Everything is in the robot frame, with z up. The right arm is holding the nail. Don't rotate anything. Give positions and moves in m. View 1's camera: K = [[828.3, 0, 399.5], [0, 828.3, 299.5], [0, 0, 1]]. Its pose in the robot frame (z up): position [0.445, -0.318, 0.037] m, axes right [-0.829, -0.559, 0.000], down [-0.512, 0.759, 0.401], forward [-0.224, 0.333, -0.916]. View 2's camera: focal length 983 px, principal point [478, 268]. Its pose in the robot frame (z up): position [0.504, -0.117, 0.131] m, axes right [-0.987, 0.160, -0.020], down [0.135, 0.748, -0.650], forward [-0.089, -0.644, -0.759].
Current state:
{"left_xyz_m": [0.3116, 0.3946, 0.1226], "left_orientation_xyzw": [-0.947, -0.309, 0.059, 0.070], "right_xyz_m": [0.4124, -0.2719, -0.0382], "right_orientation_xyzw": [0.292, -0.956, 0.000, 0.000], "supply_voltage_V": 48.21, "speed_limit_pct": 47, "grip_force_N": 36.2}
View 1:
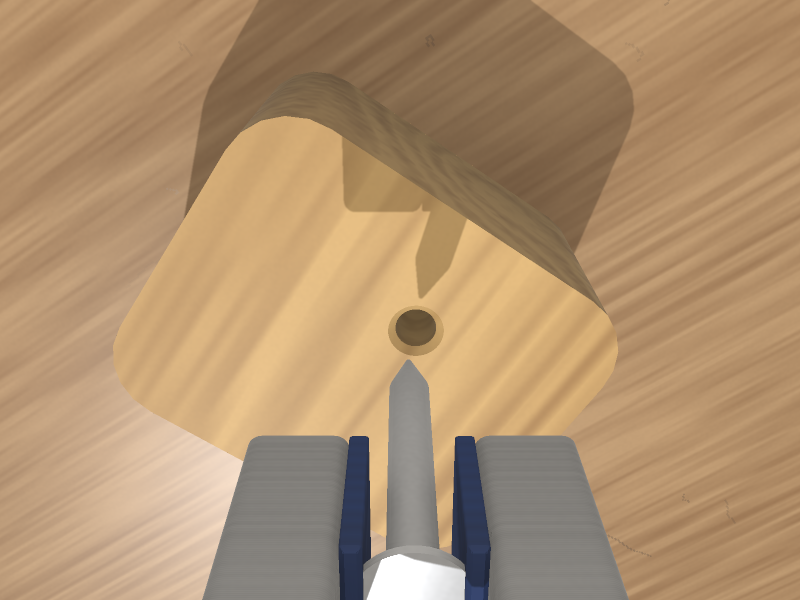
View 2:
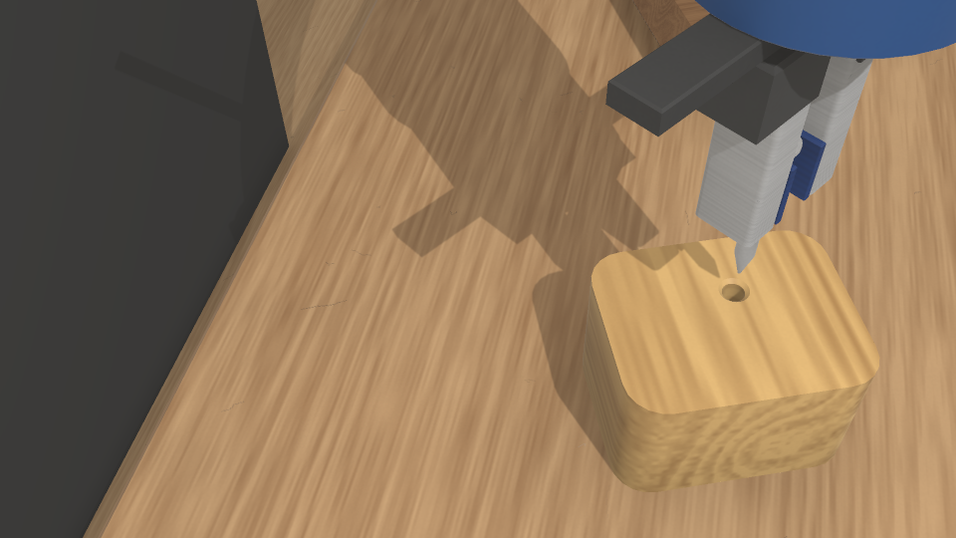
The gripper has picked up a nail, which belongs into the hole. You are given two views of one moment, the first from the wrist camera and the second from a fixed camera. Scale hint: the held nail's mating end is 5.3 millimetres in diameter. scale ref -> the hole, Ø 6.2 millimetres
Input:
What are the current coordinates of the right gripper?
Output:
[0.4124, -0.2719, -0.0382]
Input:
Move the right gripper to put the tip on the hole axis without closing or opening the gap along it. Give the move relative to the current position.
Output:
[-0.0007, -0.0012, 0.0000]
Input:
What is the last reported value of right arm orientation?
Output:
[0.292, -0.956, 0.000, 0.000]
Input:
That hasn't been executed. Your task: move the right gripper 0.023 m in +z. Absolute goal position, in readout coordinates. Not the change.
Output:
[0.4124, -0.2719, -0.0152]
